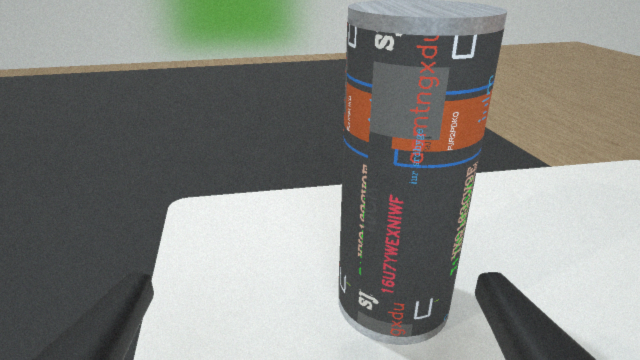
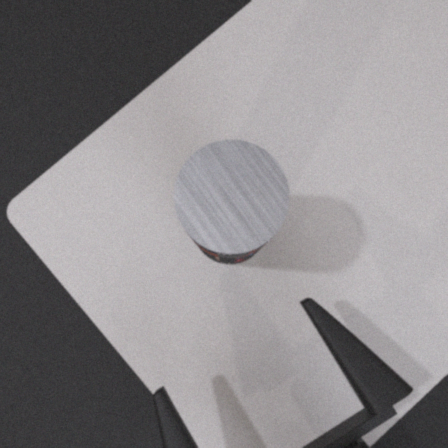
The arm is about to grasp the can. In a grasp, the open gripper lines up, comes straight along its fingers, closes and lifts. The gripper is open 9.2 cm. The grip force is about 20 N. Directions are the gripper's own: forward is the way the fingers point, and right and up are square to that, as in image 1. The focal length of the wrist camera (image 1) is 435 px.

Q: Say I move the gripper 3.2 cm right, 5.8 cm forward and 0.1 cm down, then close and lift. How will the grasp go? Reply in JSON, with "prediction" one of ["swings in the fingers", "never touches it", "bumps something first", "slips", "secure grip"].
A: {"prediction": "secure grip"}

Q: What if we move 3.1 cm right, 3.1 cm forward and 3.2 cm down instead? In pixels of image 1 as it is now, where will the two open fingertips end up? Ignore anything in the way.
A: [275, 293] and [516, 293]

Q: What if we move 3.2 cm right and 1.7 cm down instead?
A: [267, 327] and [569, 327]

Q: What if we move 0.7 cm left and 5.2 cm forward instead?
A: [179, 194] and [415, 194]

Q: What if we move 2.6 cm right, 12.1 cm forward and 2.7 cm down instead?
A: [278, 174] and [442, 174]

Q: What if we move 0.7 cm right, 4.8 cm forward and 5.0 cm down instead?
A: [225, 298] and [436, 298]

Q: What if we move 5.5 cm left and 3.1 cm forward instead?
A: [23, 223] and [290, 223]

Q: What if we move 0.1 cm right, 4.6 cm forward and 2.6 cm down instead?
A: [202, 257] and [430, 257]
